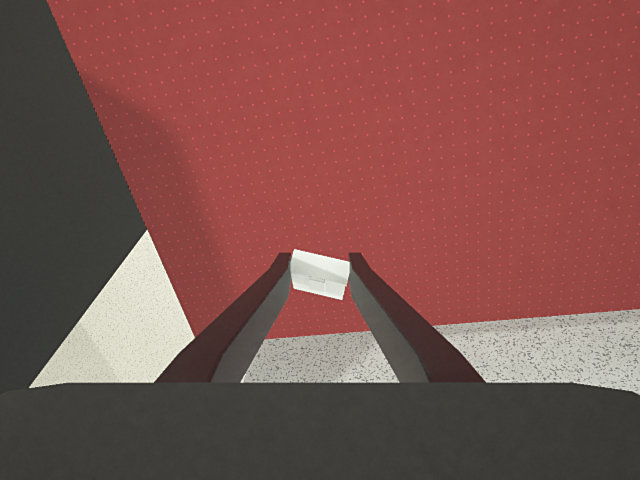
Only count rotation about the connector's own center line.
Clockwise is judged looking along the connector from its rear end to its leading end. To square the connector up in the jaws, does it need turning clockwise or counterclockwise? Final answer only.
counterclockwise

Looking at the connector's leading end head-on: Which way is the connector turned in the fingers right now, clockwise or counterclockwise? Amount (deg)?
counterclockwise, 14°
